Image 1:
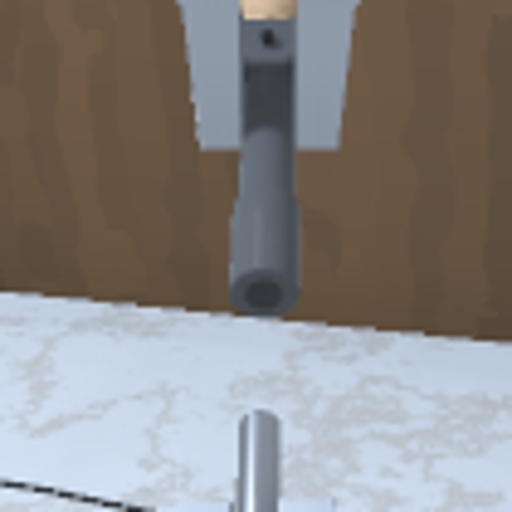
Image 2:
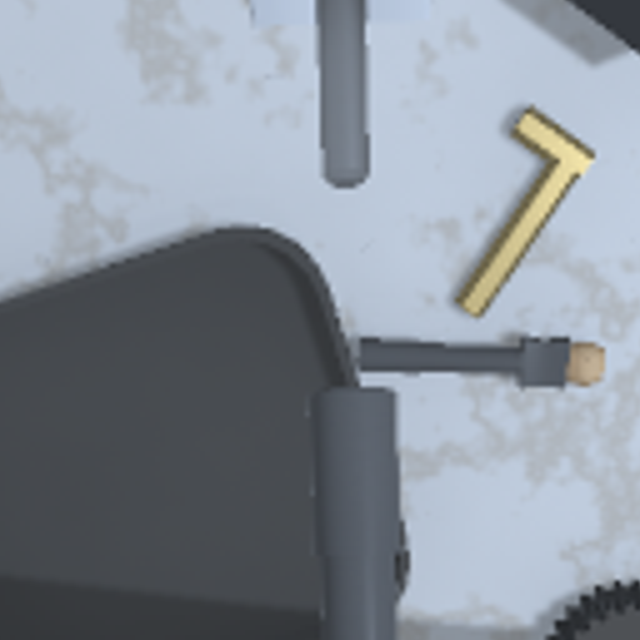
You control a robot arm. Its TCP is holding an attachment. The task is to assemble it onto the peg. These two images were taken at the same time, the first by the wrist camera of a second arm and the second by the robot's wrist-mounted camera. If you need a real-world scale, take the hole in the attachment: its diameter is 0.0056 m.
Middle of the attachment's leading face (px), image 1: [264, 295]
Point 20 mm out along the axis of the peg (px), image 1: [263, 308]
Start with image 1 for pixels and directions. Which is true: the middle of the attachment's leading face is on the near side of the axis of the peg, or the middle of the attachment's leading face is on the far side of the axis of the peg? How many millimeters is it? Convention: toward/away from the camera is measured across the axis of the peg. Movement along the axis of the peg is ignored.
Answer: 0.0 mm
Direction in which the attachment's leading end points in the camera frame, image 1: [-0.02, 0.76, -0.65]
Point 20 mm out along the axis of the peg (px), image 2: [351, 367]
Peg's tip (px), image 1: [260, 418]
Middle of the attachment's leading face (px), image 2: [352, 392]
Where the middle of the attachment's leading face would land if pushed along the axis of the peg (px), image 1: [260, 418]
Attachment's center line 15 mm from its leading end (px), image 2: [356, 527]
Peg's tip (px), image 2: [346, 183]
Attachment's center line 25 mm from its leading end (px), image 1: [267, 180]
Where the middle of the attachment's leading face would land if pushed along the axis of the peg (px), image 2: [346, 183]
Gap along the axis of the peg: 22.7 mm
